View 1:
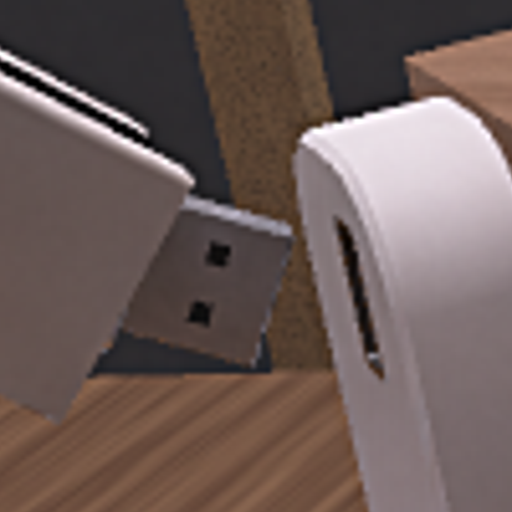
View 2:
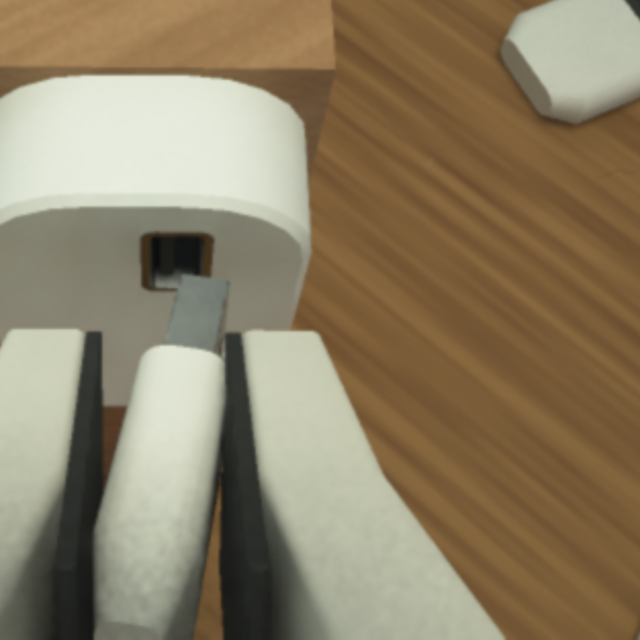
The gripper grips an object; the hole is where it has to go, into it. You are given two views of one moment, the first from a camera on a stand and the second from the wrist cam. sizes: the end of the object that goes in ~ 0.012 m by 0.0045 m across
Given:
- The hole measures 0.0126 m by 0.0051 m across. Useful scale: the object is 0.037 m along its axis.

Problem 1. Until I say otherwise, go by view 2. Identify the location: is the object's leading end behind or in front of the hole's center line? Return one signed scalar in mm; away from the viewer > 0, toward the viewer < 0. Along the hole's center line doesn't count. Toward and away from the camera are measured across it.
-2.9

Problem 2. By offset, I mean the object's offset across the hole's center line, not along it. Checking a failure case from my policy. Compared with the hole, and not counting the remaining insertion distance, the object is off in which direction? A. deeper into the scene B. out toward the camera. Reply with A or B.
B

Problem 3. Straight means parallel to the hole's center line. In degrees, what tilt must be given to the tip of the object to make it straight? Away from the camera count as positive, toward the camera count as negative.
-30°

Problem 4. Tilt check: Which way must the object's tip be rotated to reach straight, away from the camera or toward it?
The tip must be rotated 30° toward the camera.

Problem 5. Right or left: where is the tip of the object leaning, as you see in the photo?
right

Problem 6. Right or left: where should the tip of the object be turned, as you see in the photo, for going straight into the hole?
left

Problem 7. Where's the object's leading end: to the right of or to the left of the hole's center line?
right

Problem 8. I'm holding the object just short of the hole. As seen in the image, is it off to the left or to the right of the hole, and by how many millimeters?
To the right, 2.4 mm
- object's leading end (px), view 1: (273,296)
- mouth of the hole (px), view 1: (360,298)
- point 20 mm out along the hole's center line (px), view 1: (136,360)
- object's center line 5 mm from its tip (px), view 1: (216,280)
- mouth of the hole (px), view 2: (176,263)
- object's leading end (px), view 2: (201,326)
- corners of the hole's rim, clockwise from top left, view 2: (149,235), (204,236), (200,288), (150,287)
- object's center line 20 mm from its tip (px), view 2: (167,486)
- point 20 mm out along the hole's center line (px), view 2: (175,466)
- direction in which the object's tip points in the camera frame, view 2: [0.15, -0.52, 0.84]
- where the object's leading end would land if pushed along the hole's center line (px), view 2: (201,250)
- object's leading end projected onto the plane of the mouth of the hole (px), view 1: (359,272)

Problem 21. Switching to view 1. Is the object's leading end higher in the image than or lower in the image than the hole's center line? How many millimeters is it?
2.2 mm higher

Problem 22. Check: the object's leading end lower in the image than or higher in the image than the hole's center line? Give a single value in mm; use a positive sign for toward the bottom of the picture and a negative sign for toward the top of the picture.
-2.2
